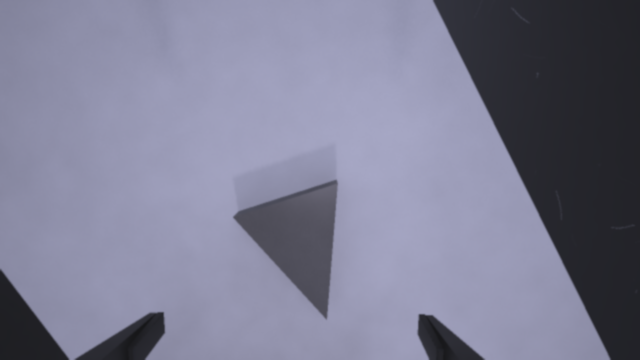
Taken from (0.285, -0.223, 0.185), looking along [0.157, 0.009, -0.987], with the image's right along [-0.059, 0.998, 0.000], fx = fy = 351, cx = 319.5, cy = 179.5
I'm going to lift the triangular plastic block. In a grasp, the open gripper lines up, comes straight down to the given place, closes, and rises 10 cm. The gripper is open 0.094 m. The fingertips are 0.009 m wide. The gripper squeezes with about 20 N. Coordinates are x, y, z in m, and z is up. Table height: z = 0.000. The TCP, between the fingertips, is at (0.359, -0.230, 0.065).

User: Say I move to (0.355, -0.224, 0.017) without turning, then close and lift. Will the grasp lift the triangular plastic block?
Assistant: No.

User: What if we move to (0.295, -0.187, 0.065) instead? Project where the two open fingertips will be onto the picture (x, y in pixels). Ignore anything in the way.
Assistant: (287, 156) and (560, 158)
